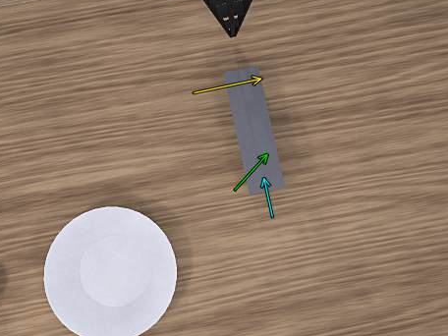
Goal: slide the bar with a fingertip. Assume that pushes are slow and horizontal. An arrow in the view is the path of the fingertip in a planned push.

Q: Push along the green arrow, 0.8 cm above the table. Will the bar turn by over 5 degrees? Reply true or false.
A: true
